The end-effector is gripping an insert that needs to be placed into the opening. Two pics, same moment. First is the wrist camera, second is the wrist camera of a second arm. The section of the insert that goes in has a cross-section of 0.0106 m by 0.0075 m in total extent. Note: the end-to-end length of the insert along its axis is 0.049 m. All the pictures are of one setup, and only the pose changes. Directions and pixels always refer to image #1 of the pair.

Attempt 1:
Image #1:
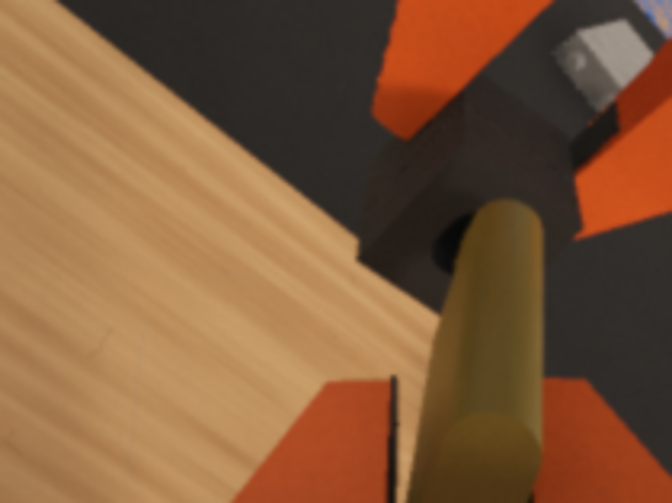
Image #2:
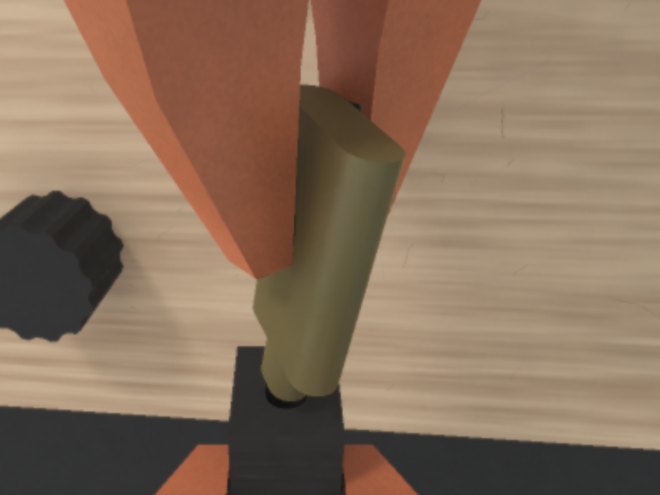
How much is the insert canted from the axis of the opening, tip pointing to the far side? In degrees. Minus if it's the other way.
+8
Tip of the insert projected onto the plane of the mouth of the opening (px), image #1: (488, 227)

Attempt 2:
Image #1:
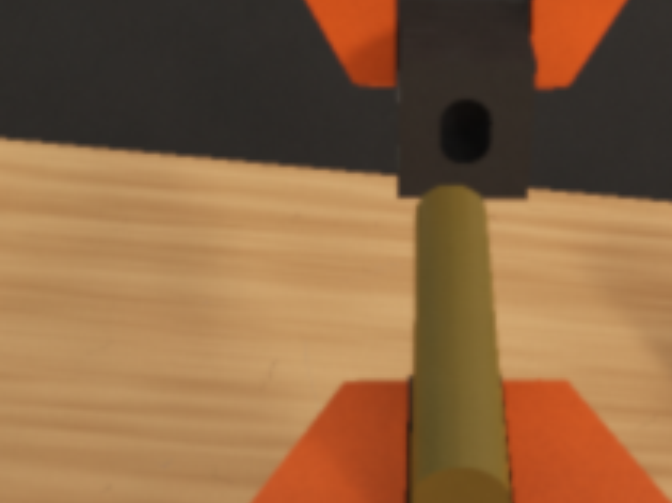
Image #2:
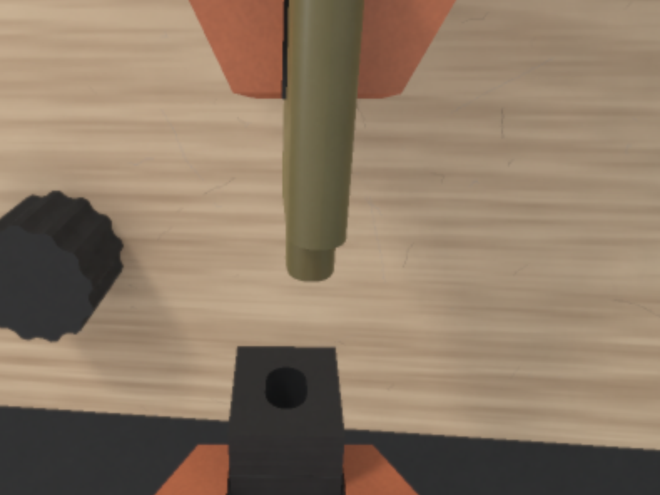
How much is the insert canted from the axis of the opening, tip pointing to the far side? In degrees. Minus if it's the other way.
-3
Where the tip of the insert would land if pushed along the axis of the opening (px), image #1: (443, 115)

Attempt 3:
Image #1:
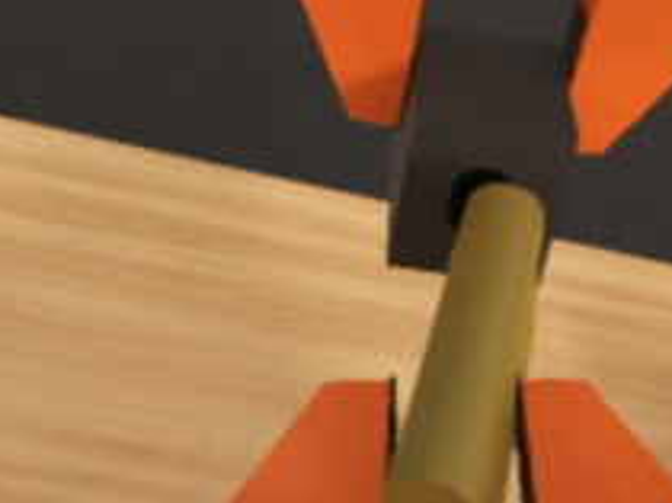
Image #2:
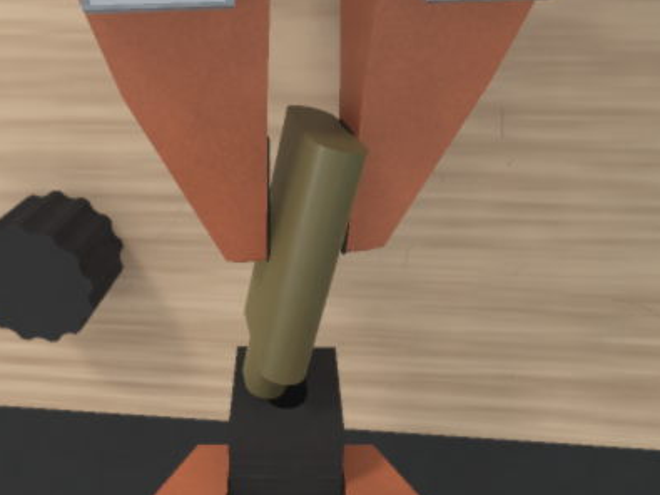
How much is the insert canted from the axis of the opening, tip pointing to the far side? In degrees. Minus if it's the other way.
-2
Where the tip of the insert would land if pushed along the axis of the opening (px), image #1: (513, 213)

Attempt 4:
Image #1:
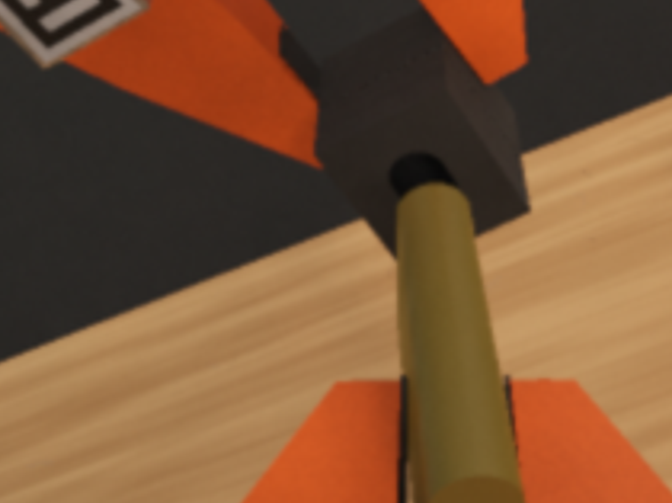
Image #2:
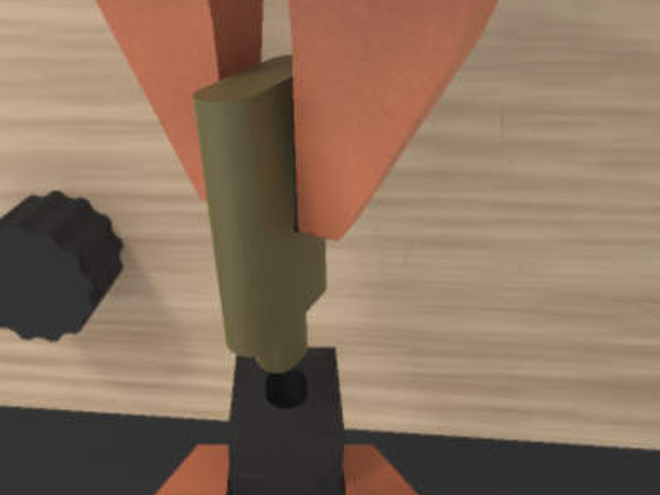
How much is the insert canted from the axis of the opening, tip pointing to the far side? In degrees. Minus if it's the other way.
+1
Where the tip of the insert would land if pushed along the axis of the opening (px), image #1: (423, 174)

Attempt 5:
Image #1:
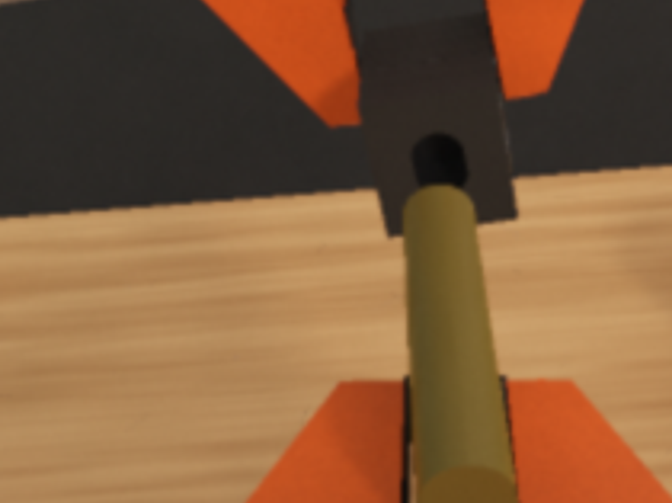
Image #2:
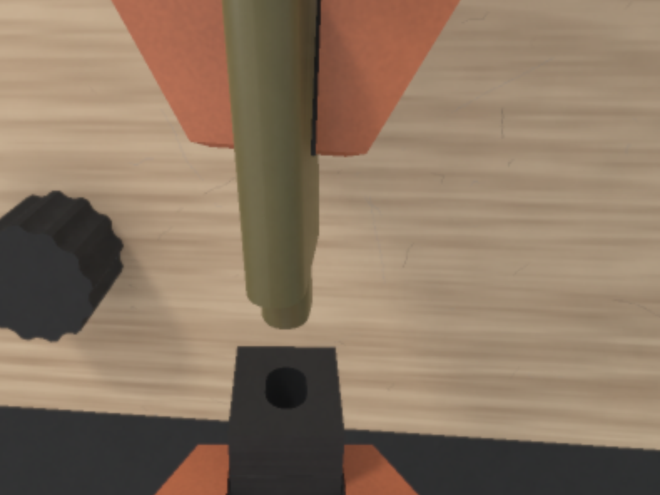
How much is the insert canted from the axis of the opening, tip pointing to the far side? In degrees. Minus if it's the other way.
0
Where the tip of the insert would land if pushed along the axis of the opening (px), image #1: (431, 127)
